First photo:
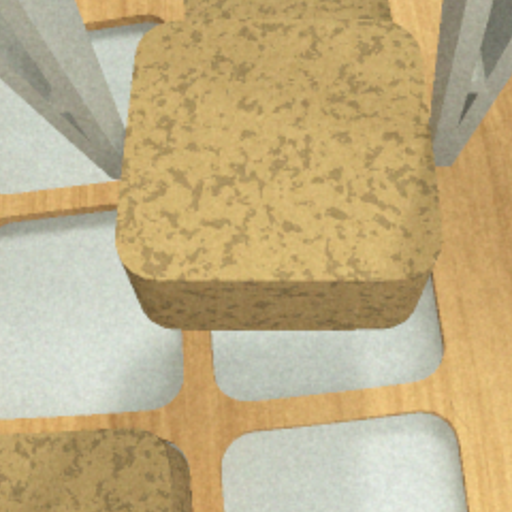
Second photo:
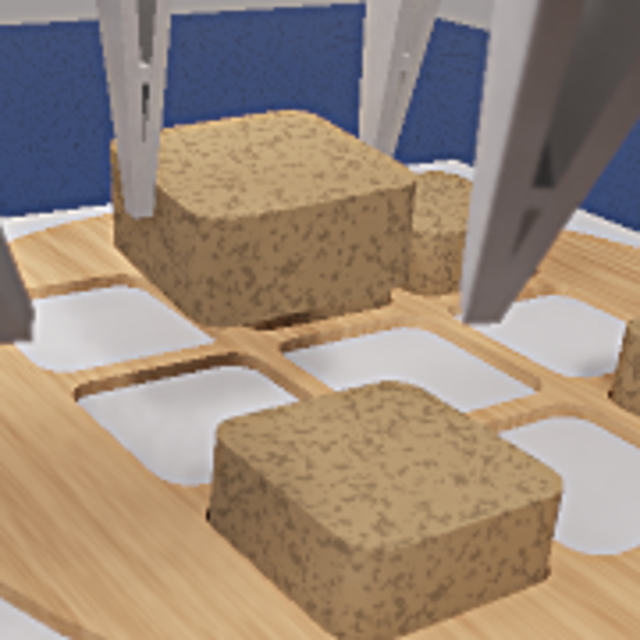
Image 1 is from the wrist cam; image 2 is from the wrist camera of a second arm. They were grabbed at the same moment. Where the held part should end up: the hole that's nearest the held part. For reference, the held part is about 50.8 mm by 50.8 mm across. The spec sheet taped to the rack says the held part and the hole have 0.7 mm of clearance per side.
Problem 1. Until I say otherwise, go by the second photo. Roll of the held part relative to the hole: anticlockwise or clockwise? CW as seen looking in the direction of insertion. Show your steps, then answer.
Across its bottom, its midline runs from (150, 281) to (355, 238)
Matched to the hole, that would run from (155, 286) to (349, 235)
So it's rolled about 5° clockwise
Answer: Clockwise

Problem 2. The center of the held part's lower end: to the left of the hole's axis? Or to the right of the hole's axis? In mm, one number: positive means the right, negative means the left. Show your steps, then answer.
Bottom at (256, 259), hole at (213, 411)
Gap along the axis ≈ 37.6 mm
Pushed straight in, it lands at (244, 412)
Its miss has a component of 30.1 px to the right
Scale that way ≈ 4.35 px/mm
Offset = 30.1 / 4.35 = 6.9 mm
Answer: +6.9

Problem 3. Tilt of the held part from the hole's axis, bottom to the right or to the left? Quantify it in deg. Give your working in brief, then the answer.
Bottom at (256, 259)
20 mm back along its center line: (259, 172)
If it were straight, that would be at (263, 170)
The difference has a component of 4.4 px to the left
At about 4.76 px/mm, that's 4.4 / 4.76 = 0.9 mm
Its top leans asin(0.9 / 20) = 3° that way, so its bottom points to the right
Answer: 3° right

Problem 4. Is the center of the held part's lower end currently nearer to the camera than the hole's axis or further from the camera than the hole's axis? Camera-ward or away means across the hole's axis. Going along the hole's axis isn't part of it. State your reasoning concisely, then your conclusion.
The second photo: bottom at (256, 259), hole at (213, 411)
The first photo: bottom at (278, 202), hole at (319, 281)
Let g be the gap along the axis, d the offset away from the second photo's camera, and s the offset to the right in the second photo
s ≈ 6.9 mm
In the second photo it looks 33.7 mm out along the axis: 0.89 g + 0.46 d - 0.01 s = 33.7
In the first photo it looks 15.5 mm out along the axis: 0.33 g - 0.78 d + 0.53 s = 15.5
Solving: g = 37.6 mm, d = 0.7 mm
Answer: Further

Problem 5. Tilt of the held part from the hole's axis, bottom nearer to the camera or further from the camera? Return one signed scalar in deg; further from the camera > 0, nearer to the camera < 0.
+5
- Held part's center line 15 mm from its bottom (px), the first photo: (278, 161)
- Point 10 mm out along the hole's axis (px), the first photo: (317, 266)
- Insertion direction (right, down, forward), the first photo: [0.09, 0.44, 0.89]
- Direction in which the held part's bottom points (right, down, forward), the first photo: [0.01, 0.49, 0.87]
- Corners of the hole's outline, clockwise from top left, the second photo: (60, 387), (245, 348), (373, 437), (174, 492)
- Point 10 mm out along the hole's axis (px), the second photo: (216, 372)
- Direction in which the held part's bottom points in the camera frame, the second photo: [-0.02, 0.87, 0.49]
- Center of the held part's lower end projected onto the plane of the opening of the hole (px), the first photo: (291, 271)

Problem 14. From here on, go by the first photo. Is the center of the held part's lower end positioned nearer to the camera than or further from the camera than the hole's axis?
Further

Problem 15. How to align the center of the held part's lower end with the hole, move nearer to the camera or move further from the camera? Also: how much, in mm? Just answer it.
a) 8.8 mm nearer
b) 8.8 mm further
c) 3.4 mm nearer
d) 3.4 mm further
c
